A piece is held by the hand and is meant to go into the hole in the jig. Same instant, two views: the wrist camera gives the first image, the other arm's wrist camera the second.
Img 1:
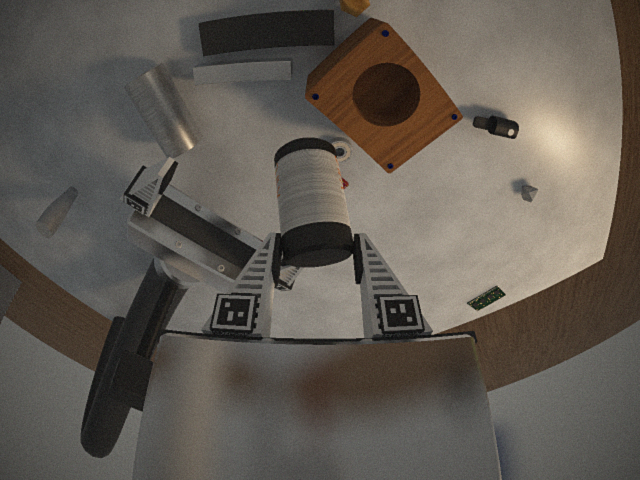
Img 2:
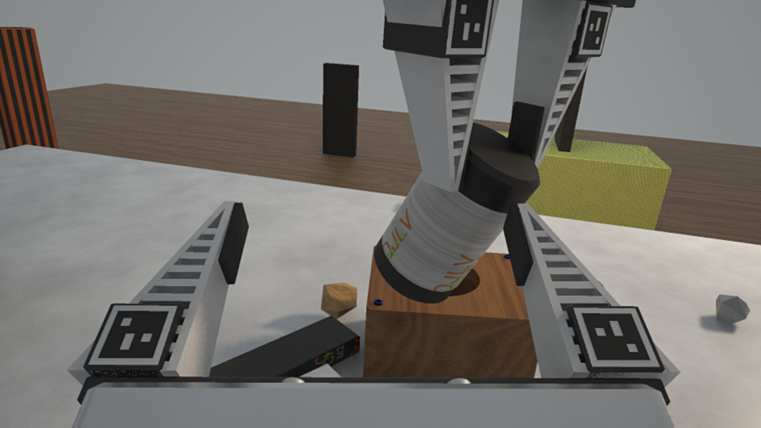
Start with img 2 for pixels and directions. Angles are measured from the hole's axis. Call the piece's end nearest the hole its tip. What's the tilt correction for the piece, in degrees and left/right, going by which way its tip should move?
25° right
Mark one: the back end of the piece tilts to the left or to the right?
right
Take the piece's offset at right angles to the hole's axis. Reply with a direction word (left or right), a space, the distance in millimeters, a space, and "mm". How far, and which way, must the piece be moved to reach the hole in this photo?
right 12.6 mm
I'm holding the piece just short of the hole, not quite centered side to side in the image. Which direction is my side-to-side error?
Leftward.
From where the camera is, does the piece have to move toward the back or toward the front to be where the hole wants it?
back
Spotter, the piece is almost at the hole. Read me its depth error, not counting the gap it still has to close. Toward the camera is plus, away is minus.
+56.0 mm
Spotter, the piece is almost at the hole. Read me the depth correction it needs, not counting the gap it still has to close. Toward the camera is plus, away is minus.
-56.0 mm
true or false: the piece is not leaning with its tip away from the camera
false
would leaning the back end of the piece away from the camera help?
yes
